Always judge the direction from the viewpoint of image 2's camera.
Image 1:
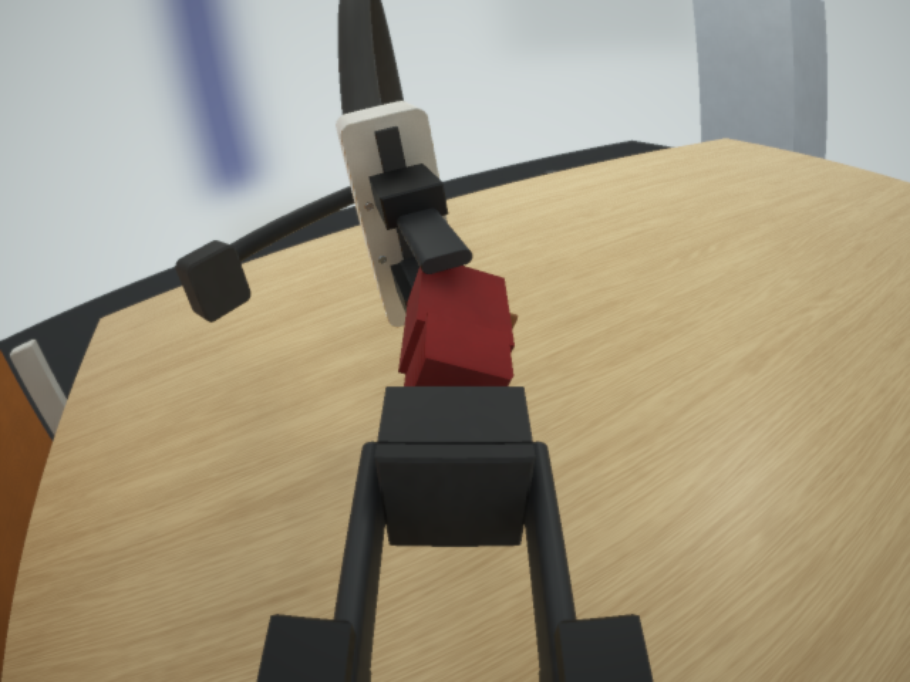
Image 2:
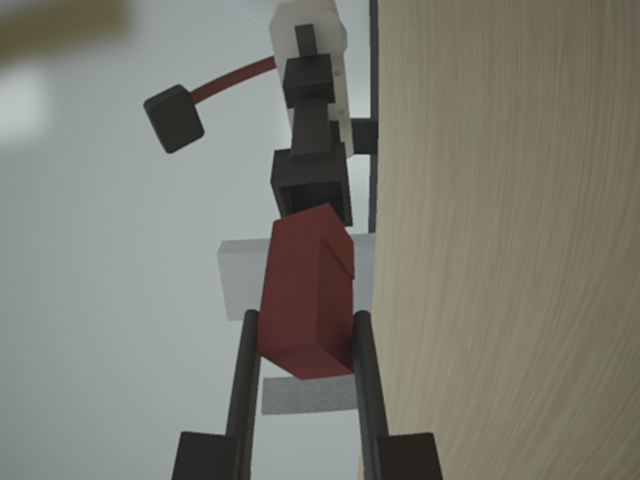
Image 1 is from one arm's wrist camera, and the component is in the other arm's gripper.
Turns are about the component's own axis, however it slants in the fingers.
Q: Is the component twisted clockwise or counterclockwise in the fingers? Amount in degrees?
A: Counterclockwise, 27.9°

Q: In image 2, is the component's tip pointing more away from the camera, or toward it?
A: Away
